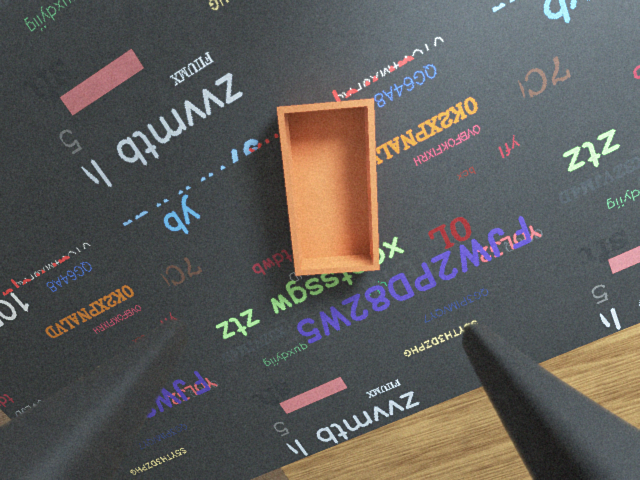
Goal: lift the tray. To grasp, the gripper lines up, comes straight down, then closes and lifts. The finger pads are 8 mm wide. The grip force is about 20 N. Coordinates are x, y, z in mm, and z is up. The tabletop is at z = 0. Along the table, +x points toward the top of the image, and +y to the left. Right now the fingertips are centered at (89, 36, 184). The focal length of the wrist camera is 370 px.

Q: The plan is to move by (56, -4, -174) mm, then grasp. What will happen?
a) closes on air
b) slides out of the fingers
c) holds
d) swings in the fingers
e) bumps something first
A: c

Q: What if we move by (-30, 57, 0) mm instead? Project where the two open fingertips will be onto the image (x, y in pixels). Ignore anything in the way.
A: (10, 414) and (257, 419)

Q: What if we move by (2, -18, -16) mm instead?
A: (262, 296) and (504, 299)

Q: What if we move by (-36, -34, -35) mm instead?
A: (314, 361) and (507, 364)

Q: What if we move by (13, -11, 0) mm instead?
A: (221, 286) and (510, 290)

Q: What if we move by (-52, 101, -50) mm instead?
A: (18, 368) and (183, 370)

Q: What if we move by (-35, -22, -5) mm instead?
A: (275, 419) and (514, 424)

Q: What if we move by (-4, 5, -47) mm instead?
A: (219, 274) and (408, 277)
